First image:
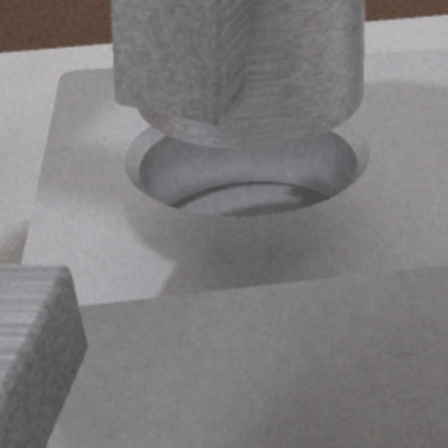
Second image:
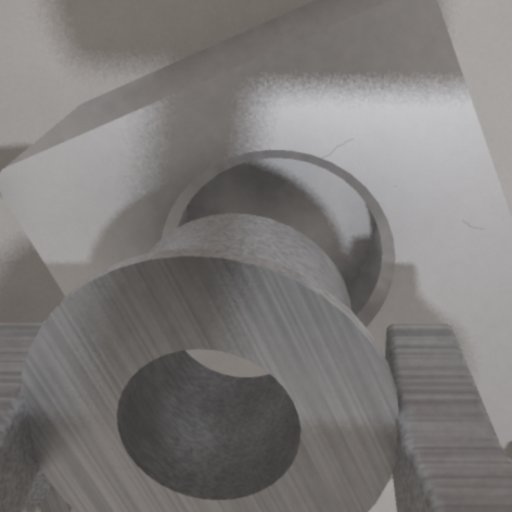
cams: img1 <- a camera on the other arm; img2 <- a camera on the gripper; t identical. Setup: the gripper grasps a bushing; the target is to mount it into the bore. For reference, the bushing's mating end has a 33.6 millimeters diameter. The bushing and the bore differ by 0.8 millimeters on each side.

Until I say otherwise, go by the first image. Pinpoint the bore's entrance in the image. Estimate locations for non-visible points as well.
[249, 151]

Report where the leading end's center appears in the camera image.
[251, 90]

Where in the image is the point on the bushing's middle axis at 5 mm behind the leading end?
[249, 60]

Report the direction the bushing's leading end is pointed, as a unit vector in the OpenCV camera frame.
[-0.02, 0.85, 0.52]

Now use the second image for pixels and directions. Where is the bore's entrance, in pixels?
[277, 262]

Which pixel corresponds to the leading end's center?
[240, 316]

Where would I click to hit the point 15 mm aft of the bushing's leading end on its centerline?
[224, 373]

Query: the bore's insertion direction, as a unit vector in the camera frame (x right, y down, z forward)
[0.01, -0.40, 0.92]

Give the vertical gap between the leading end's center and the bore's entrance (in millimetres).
13.4 mm

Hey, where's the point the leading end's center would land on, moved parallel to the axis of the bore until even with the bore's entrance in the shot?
[248, 275]

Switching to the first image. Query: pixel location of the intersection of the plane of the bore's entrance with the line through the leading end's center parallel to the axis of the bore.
[254, 168]

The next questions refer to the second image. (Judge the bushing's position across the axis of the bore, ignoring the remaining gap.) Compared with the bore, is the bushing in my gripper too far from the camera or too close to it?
It's too far from the camera.

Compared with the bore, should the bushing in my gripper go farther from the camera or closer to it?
It should go closer to the camera.

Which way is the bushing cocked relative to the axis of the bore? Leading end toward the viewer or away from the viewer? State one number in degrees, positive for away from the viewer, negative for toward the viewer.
-1

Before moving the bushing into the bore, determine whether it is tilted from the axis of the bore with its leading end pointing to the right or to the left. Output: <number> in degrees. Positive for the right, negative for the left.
3

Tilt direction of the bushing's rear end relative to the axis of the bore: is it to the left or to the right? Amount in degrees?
left, 3°

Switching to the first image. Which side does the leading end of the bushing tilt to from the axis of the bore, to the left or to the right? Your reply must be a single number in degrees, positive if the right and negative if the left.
1

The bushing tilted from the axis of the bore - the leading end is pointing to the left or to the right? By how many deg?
right, 1°

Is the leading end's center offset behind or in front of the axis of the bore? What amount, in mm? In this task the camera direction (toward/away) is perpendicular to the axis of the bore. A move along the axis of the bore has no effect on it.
in front, 5.6 mm
